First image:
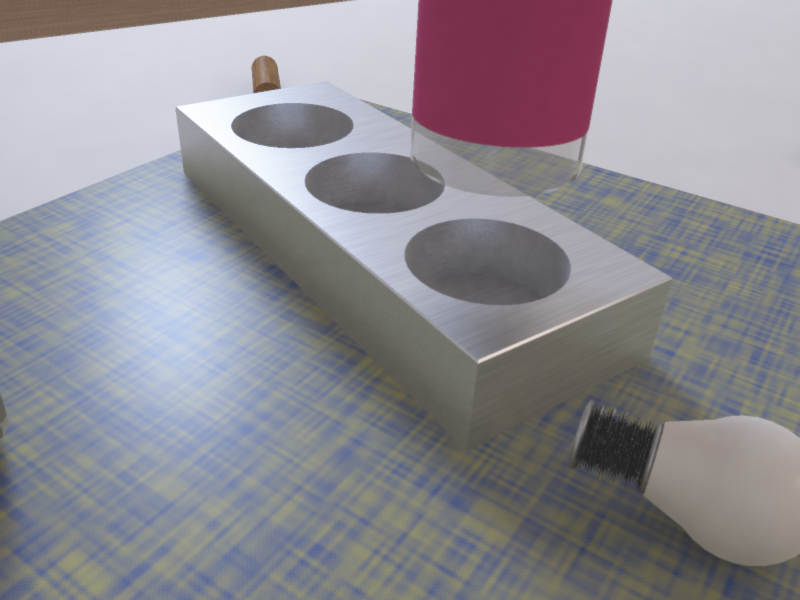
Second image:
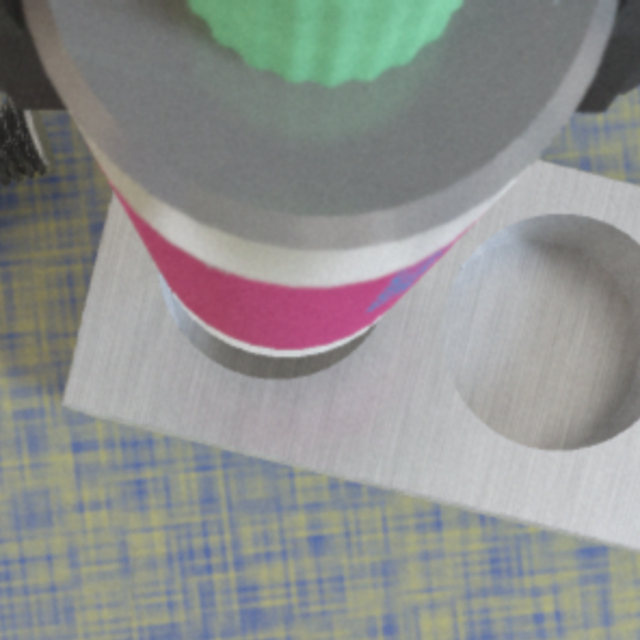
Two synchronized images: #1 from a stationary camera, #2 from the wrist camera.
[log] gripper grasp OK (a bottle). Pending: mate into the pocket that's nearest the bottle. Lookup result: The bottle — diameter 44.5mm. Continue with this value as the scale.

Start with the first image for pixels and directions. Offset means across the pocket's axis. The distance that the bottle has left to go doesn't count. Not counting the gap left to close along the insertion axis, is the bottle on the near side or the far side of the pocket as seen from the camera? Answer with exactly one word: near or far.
far
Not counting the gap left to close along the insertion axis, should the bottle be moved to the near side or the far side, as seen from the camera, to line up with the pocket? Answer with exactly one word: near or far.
near
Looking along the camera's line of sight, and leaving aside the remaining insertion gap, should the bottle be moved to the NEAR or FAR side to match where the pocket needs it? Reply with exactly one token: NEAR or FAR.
NEAR
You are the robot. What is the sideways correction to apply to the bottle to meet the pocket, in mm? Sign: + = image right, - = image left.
+1.2 mm
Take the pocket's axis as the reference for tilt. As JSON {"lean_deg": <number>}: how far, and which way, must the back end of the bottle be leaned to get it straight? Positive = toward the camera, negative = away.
{"lean_deg": 3}
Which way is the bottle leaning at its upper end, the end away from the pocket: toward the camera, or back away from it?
Back away from it
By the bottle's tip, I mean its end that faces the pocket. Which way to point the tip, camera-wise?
Away from the camera.
